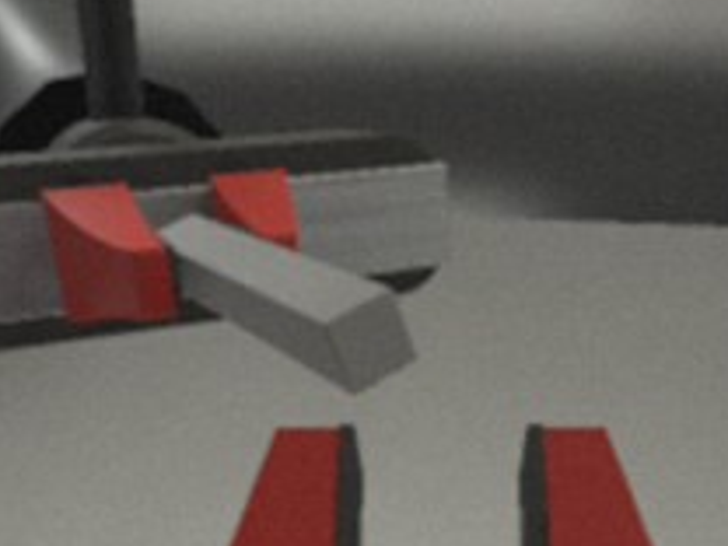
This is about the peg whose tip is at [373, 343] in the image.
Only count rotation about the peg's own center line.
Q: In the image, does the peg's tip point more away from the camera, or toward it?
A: toward
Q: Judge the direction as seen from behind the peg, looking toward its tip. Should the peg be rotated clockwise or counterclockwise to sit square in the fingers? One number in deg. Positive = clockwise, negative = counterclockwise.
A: -18
